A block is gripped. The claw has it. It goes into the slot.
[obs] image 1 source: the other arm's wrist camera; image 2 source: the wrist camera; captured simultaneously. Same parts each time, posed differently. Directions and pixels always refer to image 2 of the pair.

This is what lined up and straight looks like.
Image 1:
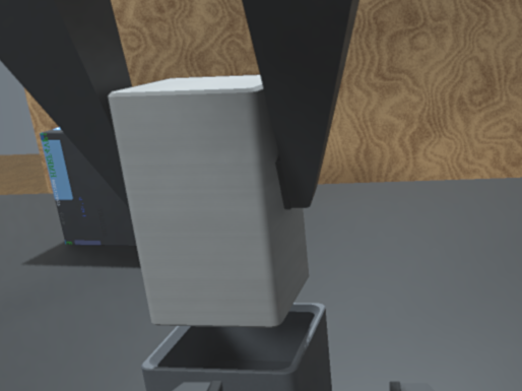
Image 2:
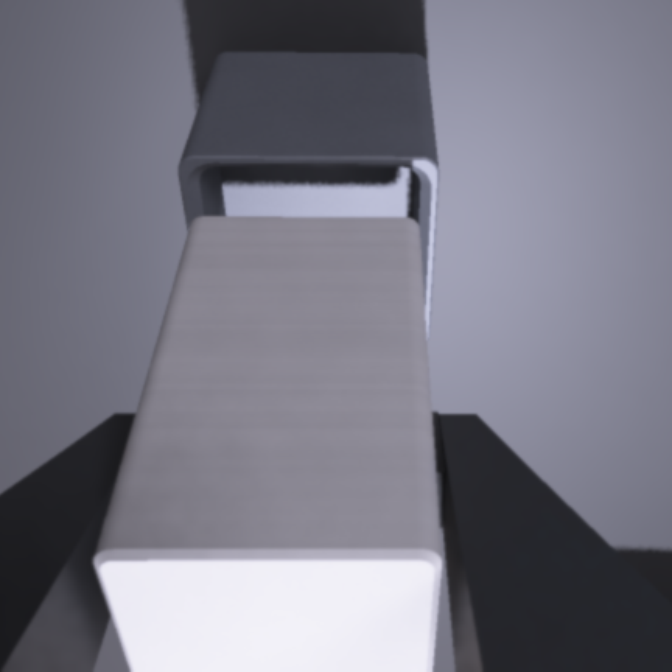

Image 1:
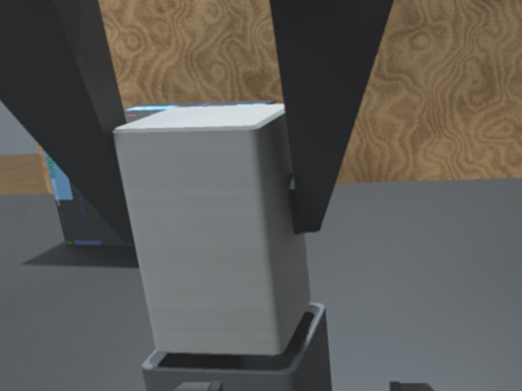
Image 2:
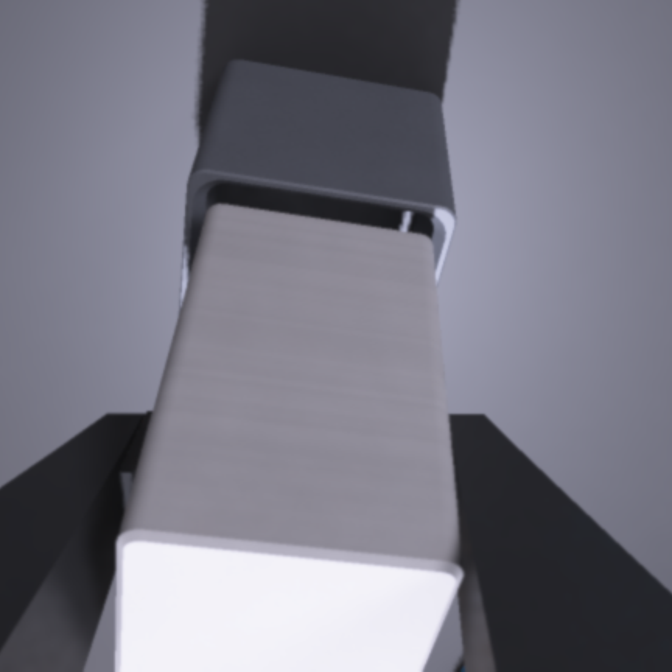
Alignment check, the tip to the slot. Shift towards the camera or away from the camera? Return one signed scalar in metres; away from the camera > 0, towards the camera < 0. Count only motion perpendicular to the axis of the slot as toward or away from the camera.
0.000
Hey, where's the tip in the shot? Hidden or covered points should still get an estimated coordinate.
(307, 302)
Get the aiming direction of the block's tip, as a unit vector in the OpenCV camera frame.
[-0.01, -0.60, 0.80]

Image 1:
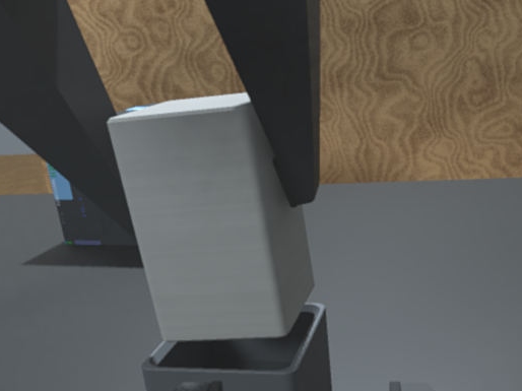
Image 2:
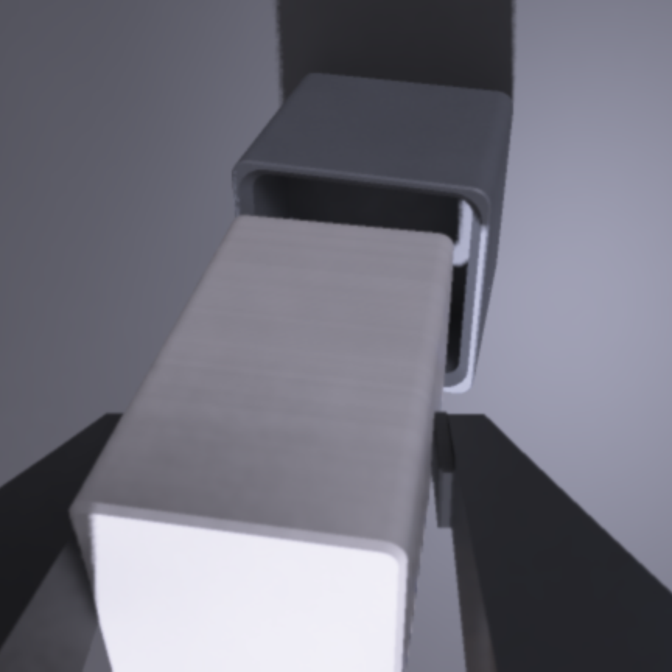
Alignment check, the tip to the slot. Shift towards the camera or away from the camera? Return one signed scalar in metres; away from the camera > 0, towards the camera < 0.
-0.002
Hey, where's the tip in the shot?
(342, 312)
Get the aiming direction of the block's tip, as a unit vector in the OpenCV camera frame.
[0.14, -0.55, 0.82]

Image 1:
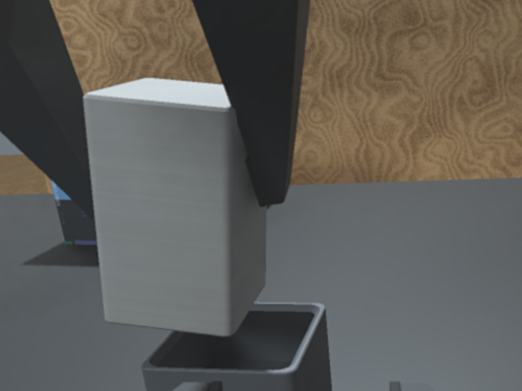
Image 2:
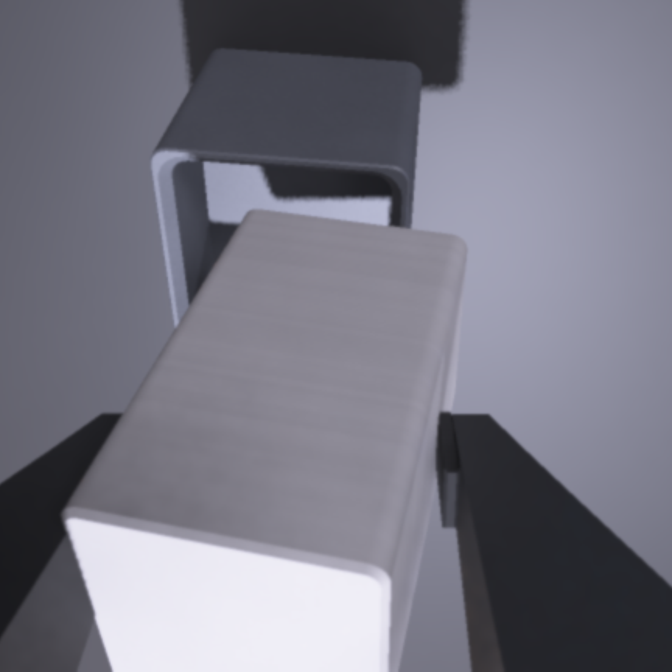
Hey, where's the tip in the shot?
(355, 307)
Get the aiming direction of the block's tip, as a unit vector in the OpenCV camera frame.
[0.20, -0.58, 0.79]

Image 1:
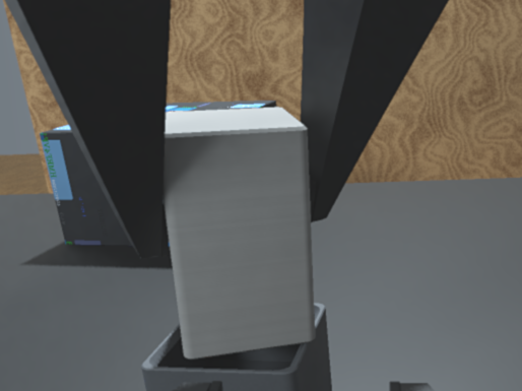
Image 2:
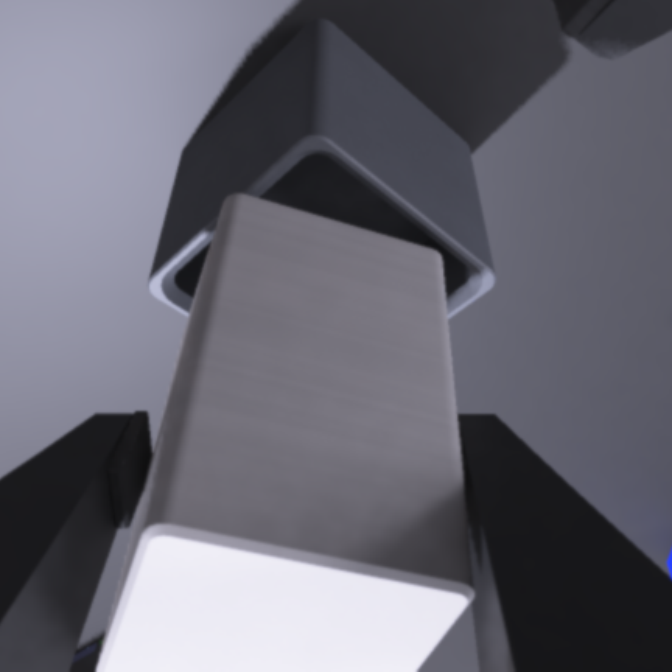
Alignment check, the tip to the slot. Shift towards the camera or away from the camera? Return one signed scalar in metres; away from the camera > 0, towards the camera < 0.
-0.003
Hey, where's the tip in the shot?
(306, 301)
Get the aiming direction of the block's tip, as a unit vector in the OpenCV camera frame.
[-0.01, -0.61, 0.79]
